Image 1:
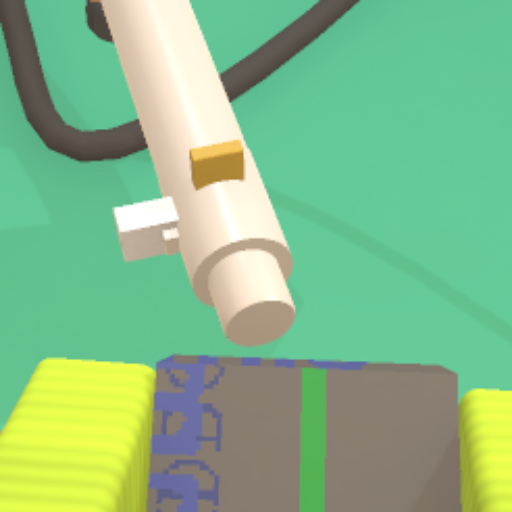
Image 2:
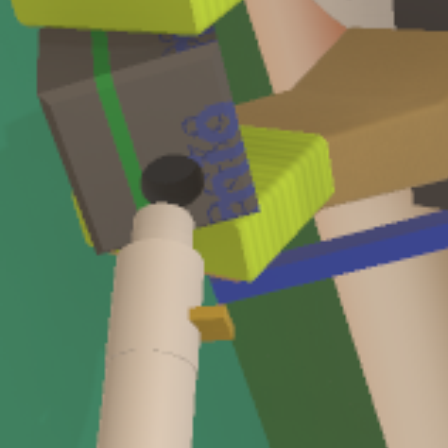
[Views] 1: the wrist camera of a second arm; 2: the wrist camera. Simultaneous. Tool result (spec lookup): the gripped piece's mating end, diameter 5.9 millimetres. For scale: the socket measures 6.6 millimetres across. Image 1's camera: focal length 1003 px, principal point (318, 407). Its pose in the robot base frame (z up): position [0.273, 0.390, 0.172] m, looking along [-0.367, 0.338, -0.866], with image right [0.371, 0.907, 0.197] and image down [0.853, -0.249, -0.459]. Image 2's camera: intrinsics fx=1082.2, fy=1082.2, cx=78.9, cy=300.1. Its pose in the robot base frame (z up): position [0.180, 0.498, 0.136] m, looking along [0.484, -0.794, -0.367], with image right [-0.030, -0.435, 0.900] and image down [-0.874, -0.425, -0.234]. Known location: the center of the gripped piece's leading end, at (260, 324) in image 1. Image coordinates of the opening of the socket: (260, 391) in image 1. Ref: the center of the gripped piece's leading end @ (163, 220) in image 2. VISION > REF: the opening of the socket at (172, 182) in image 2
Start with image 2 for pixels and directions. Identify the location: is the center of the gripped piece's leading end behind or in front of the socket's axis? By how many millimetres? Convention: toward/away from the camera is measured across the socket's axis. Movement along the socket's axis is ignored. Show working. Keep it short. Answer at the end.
Image 2: leading end at (163, 220), socket at (172, 182)
Image 1: leading end at (260, 324), socket at (260, 391)
Let g be the gap along the axis, d the offset away from image 2's camera, and s the offset to the right in image 2
s ≈ -1.4 mm
In image 2 it looks 3.5 mm out along the axis: 0.53 g + 0.85 d + 0.01 s = 3.5
In image 1 it looks 5.2 mm out along the axis: 0.94 g - 0.04 d + 0.33 s = 5.2
Solving: g = 6.0 mm, d = 0.4 mm
So: Behind, 0.4 mm
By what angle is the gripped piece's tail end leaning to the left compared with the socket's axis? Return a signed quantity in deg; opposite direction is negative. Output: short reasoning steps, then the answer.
Leading end at (163, 220)
20 mm back along its center line: (147, 405)
If it were straight, that would be at (184, 353)
The difference has a component of 45.7 px to the left
At about 11.7 px/mm, that's 45.7 / 11.7 = 3.9 mm
Its tail end leans asin(3.9 / 20) = 11° that way, so its leading end points to the right
So: +11
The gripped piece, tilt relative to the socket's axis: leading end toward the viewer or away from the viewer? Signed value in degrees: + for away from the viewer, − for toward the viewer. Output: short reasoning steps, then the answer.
Leading end at (163, 220)
20 mm back along its center line: (147, 405)
If it were straight, that would be at (184, 353)
The difference has a component of 57.2 px away from the viewer
At about 8.65 px/mm, that's 57.2 / 8.65 = 6.6 mm
Its tail end leans asin(6.6 / 20) = 19° that way, so its leading end points toward the viewer
So: -19
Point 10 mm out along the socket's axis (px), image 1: (265, 269)
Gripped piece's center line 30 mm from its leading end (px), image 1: (170, 71)
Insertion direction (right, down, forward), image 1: [-0.01, 0.95, -0.31]
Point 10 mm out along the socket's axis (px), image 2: (181, 238)
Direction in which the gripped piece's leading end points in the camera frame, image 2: [0.11, -0.85, 0.51]
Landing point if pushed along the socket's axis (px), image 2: (159, 187)
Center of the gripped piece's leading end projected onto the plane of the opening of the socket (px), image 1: (258, 397)
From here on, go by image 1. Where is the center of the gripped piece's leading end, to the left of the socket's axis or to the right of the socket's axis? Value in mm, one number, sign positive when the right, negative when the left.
-0.2
